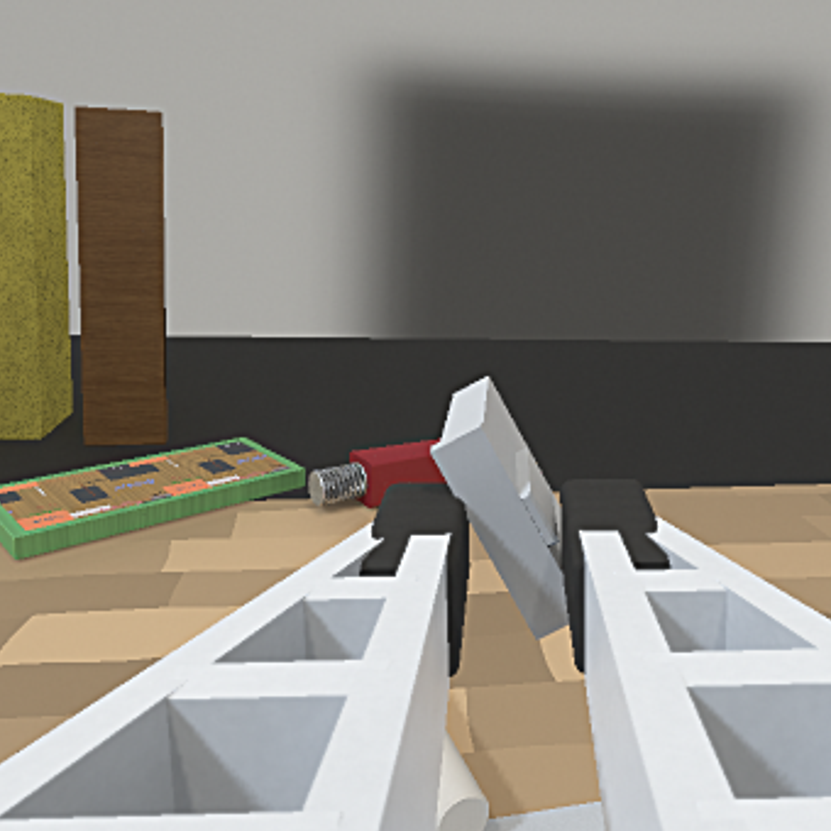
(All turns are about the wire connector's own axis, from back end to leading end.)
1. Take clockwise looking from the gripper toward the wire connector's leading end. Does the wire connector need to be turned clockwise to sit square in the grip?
yes

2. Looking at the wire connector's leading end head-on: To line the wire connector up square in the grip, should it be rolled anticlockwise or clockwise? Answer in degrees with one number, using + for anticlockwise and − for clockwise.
27
